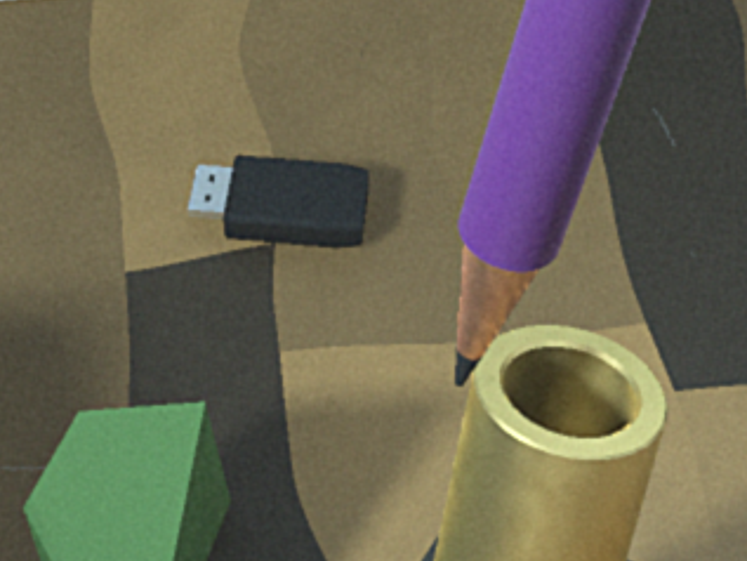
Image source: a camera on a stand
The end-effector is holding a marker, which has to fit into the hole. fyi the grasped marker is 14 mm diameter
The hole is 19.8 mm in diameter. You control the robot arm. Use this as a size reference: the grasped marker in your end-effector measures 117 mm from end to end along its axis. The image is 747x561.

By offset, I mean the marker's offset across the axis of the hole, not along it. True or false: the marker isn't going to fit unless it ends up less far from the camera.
False

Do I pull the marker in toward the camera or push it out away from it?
Push it out away from the camera, 6.8 mm.

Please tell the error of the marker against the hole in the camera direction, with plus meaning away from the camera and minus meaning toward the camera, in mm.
-6.8 mm

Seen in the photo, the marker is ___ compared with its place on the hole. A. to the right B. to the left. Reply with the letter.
B

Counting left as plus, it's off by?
15.8 mm

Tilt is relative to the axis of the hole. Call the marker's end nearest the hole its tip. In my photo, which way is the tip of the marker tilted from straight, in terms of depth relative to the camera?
Away from the camera

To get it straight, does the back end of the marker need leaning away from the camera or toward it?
Away from the camera

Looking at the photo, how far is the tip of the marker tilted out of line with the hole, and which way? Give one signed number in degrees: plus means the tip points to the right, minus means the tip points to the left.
-5.0°
